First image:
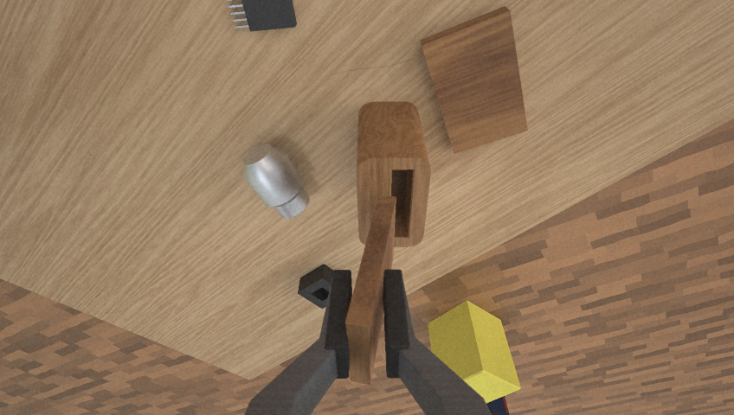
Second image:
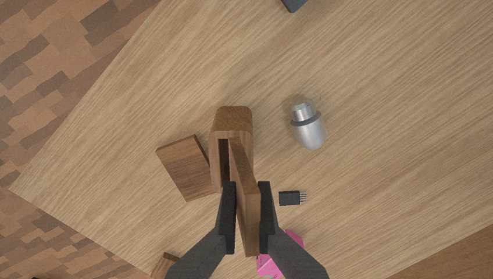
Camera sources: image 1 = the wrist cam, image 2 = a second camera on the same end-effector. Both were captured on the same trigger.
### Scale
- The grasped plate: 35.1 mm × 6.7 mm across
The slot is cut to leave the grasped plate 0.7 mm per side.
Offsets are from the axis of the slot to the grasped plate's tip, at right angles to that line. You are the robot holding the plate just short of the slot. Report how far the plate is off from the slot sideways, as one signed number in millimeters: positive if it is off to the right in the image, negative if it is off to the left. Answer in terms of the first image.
-6 mm
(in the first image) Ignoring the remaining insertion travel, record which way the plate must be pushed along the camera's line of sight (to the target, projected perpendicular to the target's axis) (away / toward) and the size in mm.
Toward, 5 mm
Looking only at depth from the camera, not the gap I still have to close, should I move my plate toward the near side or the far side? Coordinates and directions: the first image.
Toward the near side.
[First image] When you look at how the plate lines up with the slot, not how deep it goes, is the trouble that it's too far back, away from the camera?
Yes
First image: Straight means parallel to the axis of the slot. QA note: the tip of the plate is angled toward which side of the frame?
Right
